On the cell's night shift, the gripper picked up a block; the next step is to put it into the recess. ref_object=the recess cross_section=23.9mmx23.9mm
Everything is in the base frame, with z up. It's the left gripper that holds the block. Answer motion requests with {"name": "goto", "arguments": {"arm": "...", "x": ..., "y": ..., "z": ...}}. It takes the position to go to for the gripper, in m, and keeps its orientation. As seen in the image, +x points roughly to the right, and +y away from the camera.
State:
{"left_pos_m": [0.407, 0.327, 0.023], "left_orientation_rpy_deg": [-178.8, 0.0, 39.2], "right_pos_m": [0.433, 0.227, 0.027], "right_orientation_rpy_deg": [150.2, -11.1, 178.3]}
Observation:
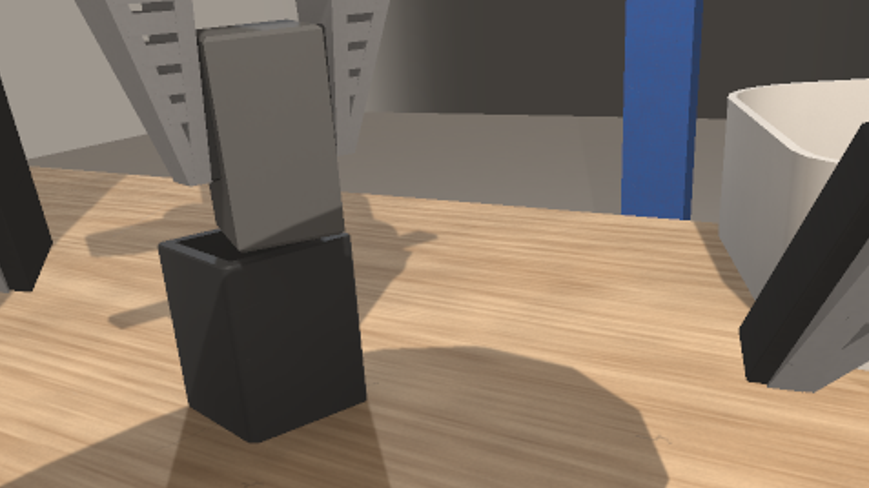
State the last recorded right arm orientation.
[150.2, -11.1, 178.3]

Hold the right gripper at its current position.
{"name": "goto", "arguments": {"arm": "right", "x": 0.433, "y": 0.227, "z": 0.027}}
